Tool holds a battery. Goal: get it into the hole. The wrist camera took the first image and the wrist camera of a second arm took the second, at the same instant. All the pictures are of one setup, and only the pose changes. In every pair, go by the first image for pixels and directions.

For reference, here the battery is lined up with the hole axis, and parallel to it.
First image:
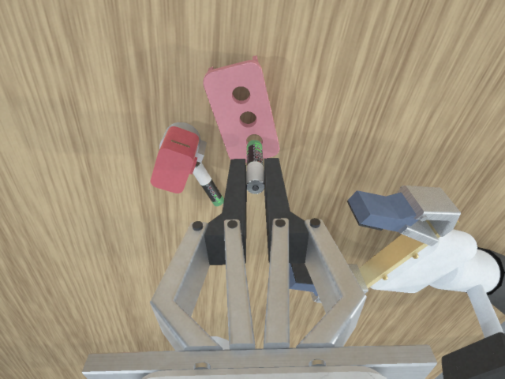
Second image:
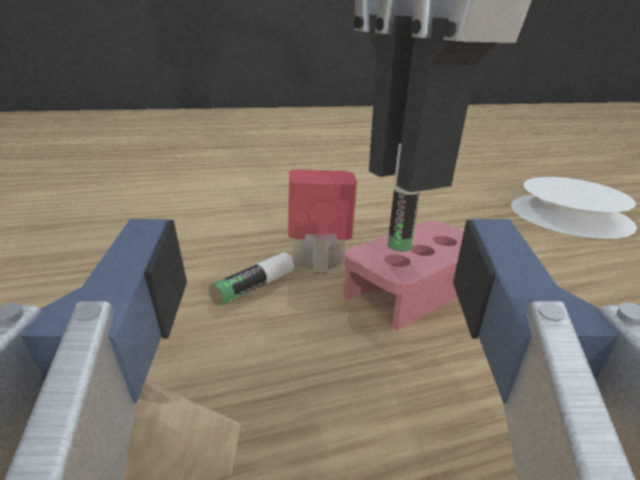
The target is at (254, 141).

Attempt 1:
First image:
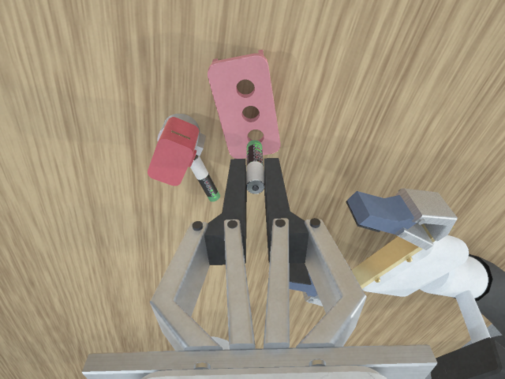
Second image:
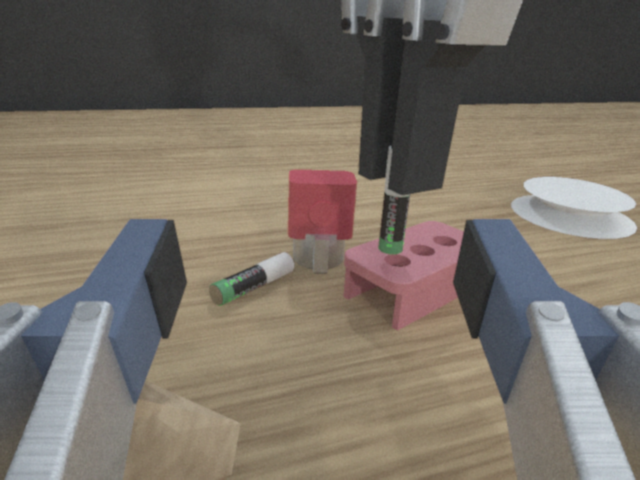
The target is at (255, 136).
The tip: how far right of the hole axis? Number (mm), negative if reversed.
-1.0
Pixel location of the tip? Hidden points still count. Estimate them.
(254, 146)

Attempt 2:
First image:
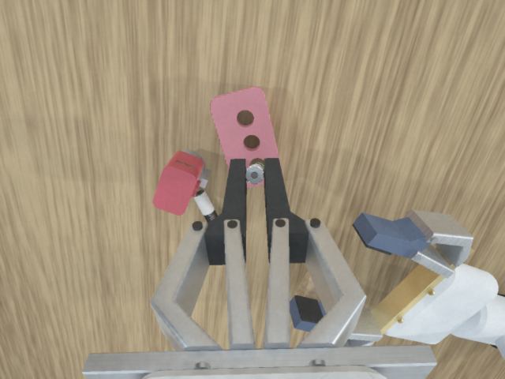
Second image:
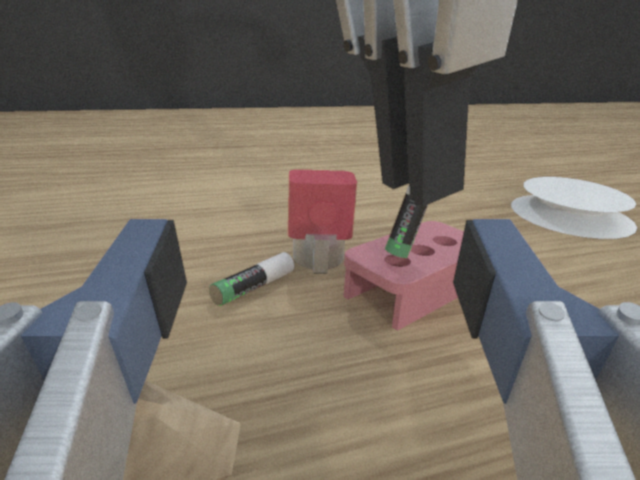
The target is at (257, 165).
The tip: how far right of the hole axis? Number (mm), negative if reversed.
0.1
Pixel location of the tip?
(257, 169)

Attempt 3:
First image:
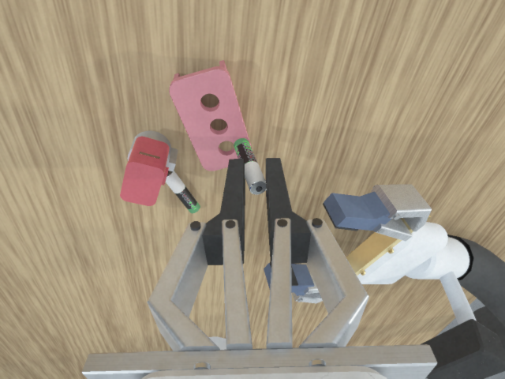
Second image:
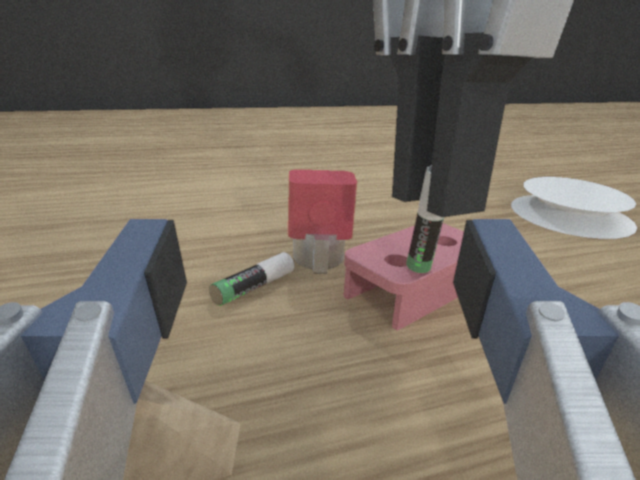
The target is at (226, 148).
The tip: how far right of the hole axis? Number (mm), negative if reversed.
9.9
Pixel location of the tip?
(241, 144)
